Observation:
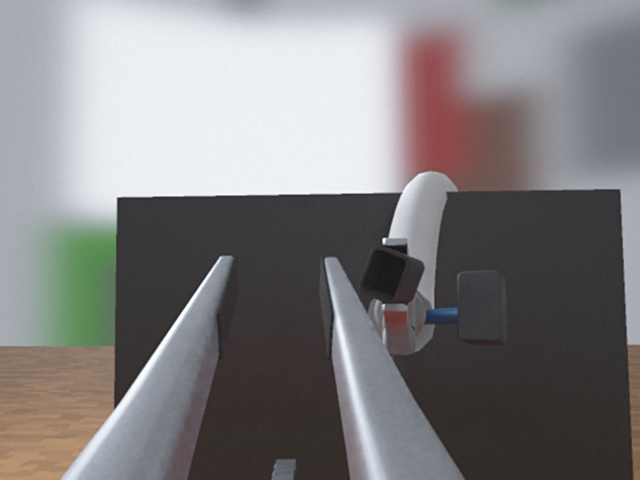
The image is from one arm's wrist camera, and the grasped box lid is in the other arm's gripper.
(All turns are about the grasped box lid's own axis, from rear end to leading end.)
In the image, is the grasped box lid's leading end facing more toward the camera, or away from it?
toward

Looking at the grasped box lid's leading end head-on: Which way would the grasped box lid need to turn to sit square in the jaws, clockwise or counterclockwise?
counterclockwise

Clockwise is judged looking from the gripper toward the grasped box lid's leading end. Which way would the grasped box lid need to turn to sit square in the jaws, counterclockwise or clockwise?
clockwise

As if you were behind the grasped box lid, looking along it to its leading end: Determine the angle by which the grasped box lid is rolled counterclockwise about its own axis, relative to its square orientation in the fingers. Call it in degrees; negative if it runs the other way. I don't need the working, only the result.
24
